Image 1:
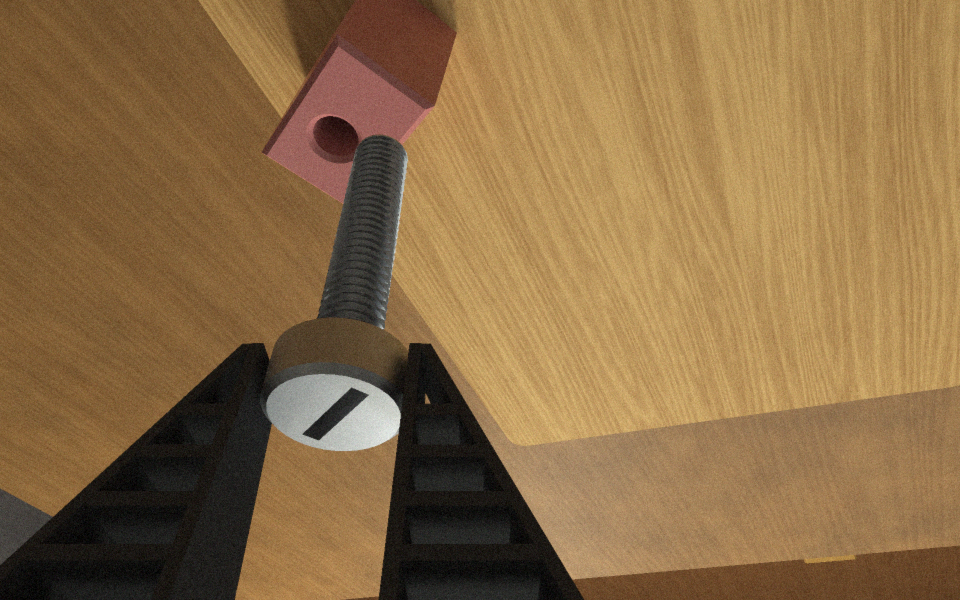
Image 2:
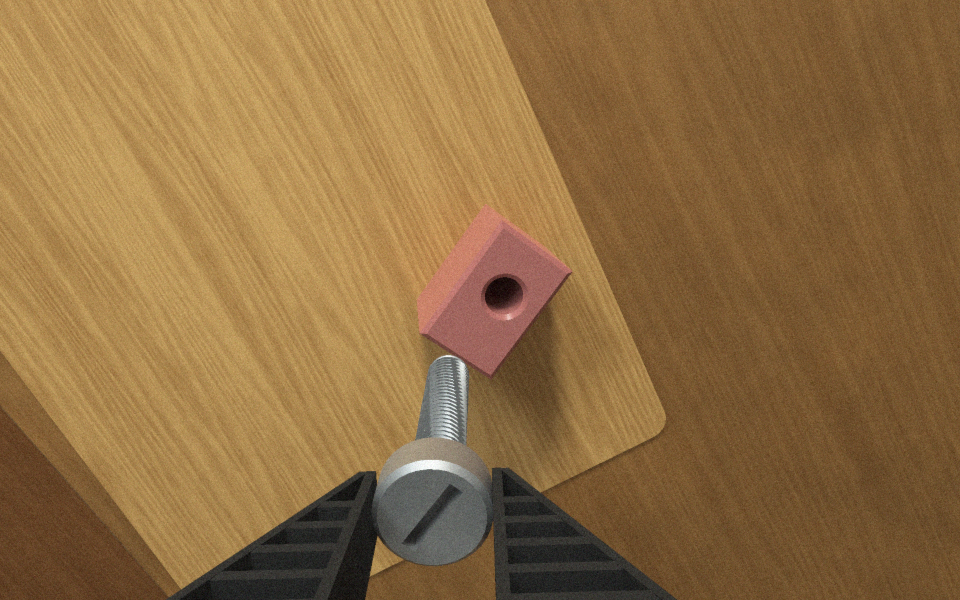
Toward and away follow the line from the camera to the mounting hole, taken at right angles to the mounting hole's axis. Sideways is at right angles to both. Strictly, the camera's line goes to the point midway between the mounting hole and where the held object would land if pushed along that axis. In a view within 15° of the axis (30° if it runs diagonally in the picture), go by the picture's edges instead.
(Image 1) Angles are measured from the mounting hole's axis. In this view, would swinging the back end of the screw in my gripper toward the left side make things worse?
No
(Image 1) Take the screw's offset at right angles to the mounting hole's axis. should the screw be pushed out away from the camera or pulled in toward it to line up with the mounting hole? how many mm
pushed out away from the camera, 22 mm
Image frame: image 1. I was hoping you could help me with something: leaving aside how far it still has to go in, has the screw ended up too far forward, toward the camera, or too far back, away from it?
forward
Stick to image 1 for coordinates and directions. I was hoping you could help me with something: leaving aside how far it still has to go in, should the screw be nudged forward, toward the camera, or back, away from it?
back
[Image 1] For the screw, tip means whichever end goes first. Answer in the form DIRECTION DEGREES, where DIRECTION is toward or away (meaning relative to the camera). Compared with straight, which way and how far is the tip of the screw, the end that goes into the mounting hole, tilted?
away 3.3
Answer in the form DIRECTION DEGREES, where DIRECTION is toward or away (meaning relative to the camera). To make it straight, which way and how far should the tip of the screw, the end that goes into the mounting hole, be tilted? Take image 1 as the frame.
toward 3.3
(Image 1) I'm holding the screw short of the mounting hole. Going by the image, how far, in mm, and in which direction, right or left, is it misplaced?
12 mm, right
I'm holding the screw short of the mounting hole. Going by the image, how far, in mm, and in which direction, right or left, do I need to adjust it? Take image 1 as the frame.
12 mm, left
